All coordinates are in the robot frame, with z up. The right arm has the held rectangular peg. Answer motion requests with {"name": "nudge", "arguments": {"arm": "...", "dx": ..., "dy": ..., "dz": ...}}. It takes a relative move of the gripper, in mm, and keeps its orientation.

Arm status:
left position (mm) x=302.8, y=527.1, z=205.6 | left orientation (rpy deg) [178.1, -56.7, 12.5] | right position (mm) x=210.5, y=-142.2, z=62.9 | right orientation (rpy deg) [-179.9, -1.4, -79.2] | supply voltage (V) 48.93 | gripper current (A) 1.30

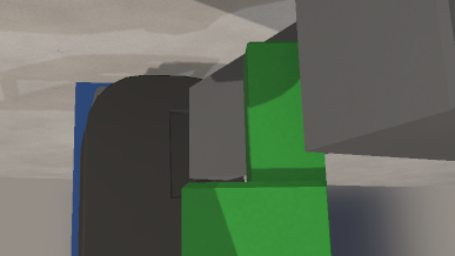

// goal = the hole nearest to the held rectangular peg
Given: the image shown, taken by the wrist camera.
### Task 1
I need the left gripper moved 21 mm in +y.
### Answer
{"name": "nudge", "arguments": {"arm": "left", "dx": 0.0, "dy": 21.0, "dz": 0.0}}
